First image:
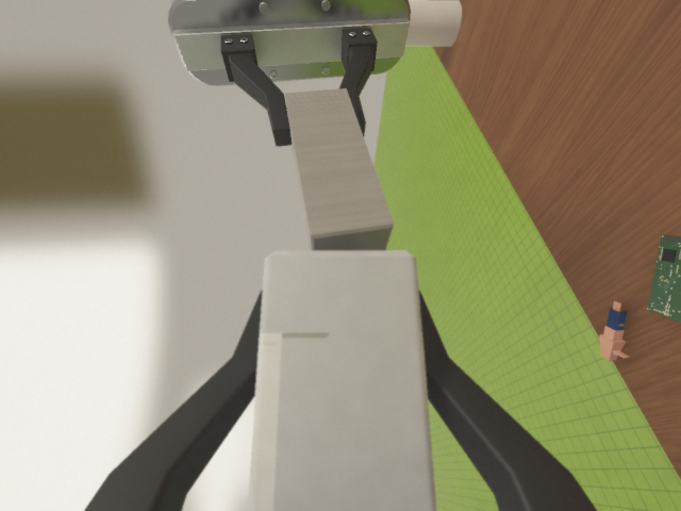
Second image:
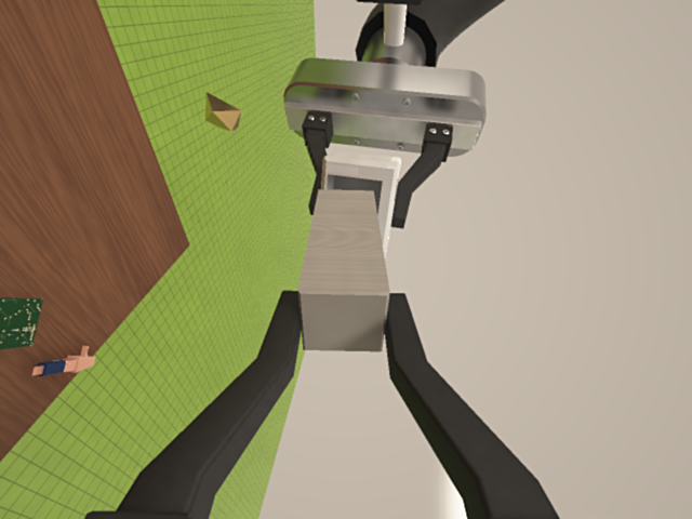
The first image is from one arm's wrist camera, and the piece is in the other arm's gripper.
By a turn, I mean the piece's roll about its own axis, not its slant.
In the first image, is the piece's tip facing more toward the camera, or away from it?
toward
